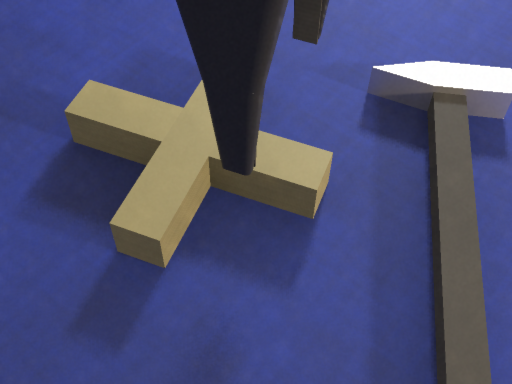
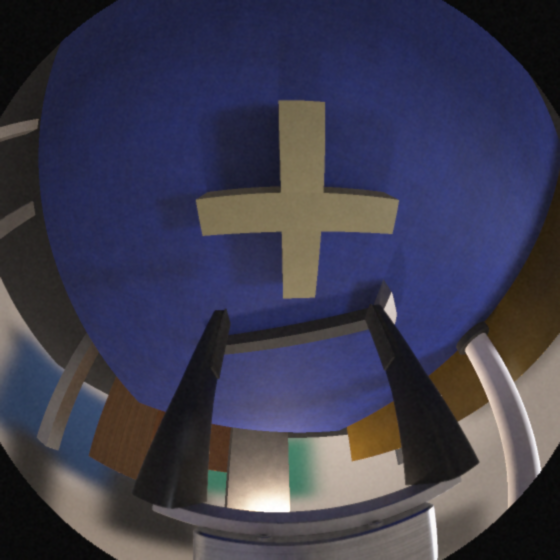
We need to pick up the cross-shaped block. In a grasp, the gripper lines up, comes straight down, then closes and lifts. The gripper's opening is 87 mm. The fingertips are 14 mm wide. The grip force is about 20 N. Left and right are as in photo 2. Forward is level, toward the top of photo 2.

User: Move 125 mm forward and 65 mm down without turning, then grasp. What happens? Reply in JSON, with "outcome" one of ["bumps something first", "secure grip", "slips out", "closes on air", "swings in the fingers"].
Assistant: {"outcome": "secure grip"}
